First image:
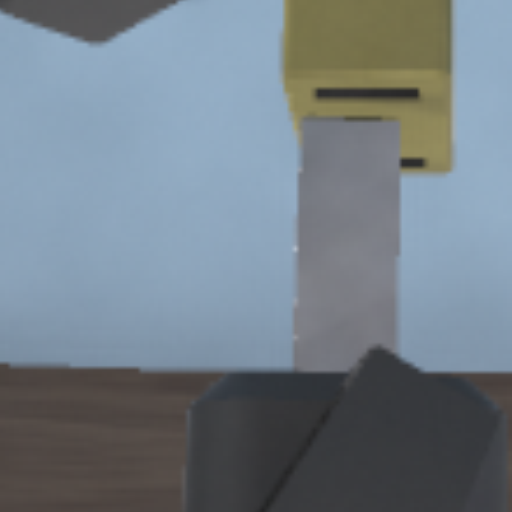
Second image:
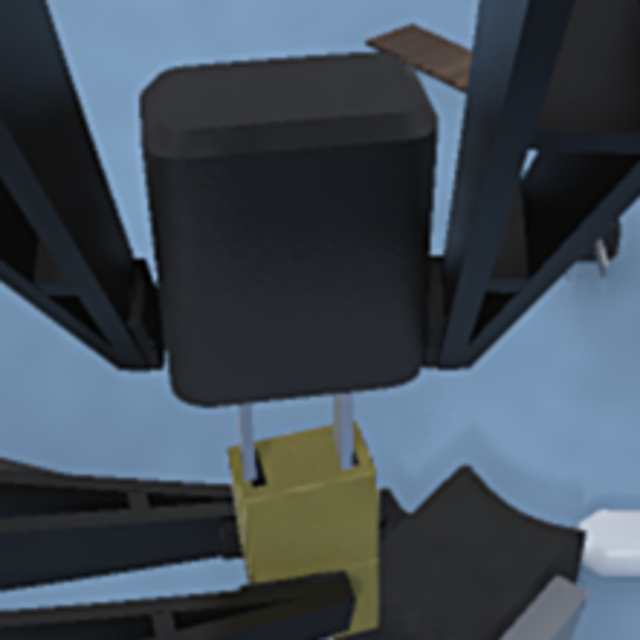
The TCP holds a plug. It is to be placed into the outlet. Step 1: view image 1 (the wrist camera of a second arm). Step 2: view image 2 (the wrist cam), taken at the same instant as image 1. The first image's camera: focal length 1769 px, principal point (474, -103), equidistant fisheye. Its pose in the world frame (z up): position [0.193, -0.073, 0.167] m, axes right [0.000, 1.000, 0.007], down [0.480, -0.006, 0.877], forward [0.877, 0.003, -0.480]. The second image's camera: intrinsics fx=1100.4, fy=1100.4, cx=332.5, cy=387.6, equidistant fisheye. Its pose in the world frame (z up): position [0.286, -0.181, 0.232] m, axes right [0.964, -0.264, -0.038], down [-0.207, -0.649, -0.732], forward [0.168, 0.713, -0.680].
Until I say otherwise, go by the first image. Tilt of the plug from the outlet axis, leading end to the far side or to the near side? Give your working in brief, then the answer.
If it were straight, the plug would be seen about 70° from end-on
It's seen about 72° from end-on
Its back end leans 72 - 70 = 2° to the far side, so its leading end points to the near side
Answer: Near side

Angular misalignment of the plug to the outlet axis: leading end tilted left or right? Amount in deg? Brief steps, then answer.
Leading end at (346, 149)
10 mm back along its center line: (343, 294)
If it were straight, that would be at (342, 292)
The difference has a component of 1.3 px right
At about 15.39 px/mm, that's 1.3 / 15.39 = 0.1 mm
Its back end leans asin(0.1 / 10) = 1° that way, so its leading end points left
Answer: Left, 1°

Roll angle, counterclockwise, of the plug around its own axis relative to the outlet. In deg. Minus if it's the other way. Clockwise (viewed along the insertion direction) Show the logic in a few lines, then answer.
Across its leading end, its midline runs from (299, 147) to (393, 150)
Matched to the outlet, that would run from (299, 149) to (393, 149)
So it's rolled about 6° clockwise
Answer: -6

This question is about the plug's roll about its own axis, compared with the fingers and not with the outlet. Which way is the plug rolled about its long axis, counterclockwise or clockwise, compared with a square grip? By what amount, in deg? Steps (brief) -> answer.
Across its leading end, its midline runs from (299, 147) to (393, 150)
Square in the fingers, that would run from (300, 145) to (392, 153)
So it's rolled about 10° counterclockwise
Answer: Counterclockwise, 10°

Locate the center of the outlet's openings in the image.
(372, 130)

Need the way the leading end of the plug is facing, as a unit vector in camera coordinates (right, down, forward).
[-0.01, -0.90, 0.44]

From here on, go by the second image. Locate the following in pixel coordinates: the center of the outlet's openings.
(300, 458)

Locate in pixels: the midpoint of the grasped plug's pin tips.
(295, 459)

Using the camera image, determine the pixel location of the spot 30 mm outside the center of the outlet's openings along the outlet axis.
(286, 282)

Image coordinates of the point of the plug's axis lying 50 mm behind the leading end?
(285, 125)

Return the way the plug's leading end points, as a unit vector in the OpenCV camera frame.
[0.00, 0.74, 0.67]

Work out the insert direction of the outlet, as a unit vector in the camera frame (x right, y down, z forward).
[0.04, 0.73, 0.69]

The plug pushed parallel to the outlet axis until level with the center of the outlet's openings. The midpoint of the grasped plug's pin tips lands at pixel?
(296, 468)

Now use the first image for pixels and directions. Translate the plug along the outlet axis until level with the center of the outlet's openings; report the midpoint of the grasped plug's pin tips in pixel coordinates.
(347, 124)

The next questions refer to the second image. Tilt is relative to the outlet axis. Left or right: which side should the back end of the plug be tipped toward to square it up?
Left

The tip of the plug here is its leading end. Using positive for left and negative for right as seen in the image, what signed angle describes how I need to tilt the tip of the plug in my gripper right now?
-2°
